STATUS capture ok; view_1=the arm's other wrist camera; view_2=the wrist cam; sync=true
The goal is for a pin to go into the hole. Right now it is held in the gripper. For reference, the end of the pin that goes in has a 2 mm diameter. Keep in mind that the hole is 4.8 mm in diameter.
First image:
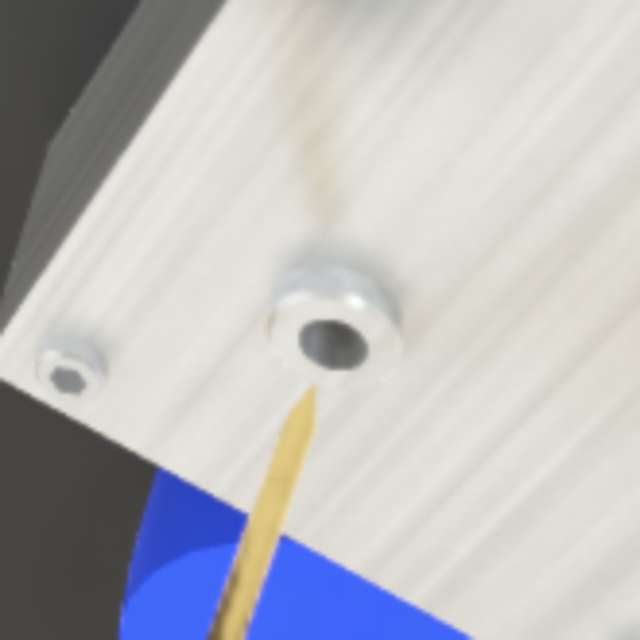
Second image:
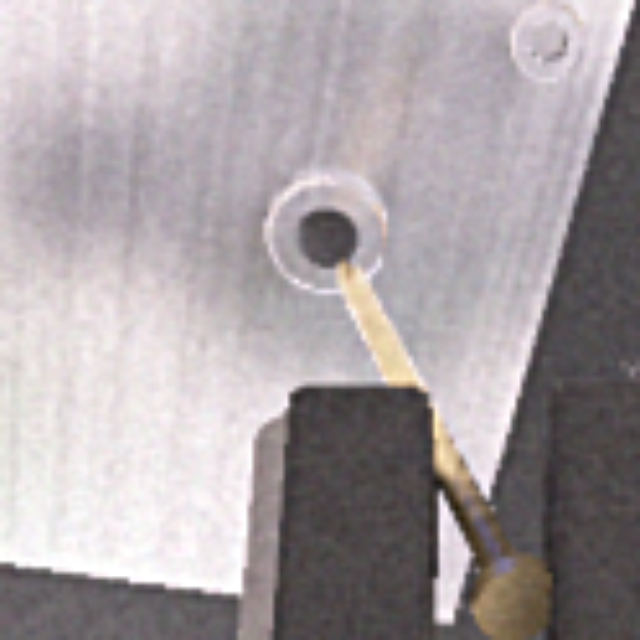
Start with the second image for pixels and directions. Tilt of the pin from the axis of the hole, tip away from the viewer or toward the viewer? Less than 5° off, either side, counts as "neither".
neither
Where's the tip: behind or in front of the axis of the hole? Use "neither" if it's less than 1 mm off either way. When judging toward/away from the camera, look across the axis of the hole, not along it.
neither
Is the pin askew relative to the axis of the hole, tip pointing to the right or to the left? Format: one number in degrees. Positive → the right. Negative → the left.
-11
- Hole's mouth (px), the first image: (333, 345)
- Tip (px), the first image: (313, 386)
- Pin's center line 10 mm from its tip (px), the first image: (267, 517)
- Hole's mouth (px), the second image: (327, 238)
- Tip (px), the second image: (342, 262)
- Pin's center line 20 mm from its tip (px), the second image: (406, 387)
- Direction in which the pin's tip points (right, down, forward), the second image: [-0.29, -0.58, 0.76]
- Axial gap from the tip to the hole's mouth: 4 mm
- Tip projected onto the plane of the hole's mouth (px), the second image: (342, 241)
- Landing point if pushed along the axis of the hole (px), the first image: (318, 336)
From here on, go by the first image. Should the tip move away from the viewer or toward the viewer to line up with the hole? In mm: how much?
Away, 1 mm
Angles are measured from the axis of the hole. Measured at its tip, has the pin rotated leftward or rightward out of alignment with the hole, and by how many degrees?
Rightward, 11°
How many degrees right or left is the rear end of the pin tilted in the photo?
11° left.
